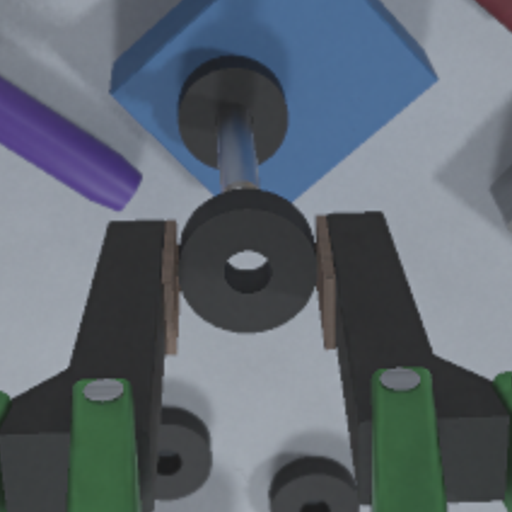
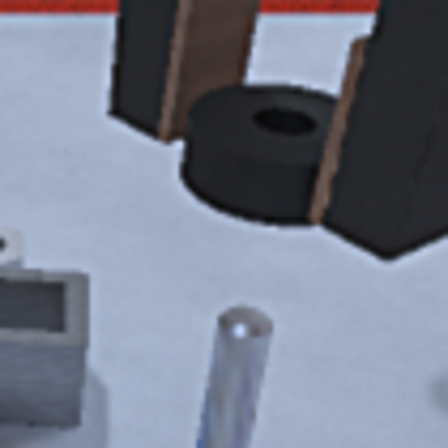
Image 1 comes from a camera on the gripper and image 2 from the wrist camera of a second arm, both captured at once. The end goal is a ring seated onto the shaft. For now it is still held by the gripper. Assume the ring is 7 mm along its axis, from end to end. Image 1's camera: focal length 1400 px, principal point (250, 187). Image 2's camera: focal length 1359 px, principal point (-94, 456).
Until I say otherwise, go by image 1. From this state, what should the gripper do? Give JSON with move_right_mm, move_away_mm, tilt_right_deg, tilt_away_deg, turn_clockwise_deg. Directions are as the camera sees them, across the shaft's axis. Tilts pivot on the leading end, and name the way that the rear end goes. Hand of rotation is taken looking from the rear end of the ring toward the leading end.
{"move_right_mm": 0.0, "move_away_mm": 0.0, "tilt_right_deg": 2, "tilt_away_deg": 0, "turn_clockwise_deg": 0}

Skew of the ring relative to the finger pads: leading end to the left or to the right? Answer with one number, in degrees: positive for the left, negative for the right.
0

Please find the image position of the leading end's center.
(247, 249)

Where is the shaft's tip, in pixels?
(241, 201)

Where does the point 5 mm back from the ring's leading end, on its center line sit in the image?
(247, 265)

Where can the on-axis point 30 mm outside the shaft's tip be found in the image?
(251, 291)

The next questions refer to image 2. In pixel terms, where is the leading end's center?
(271, 183)

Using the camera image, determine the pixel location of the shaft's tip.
(247, 316)

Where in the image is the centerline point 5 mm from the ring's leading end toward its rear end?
(280, 141)

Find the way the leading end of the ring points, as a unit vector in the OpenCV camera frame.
[-0.03, 0.78, 0.62]

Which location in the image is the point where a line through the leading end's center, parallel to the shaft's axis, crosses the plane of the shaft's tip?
(246, 316)

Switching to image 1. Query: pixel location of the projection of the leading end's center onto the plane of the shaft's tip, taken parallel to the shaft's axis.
(241, 201)
